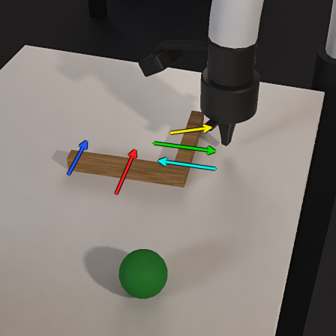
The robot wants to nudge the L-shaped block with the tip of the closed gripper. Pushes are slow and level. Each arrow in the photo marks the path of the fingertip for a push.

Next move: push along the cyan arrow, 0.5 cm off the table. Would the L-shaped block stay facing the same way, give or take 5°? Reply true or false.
true
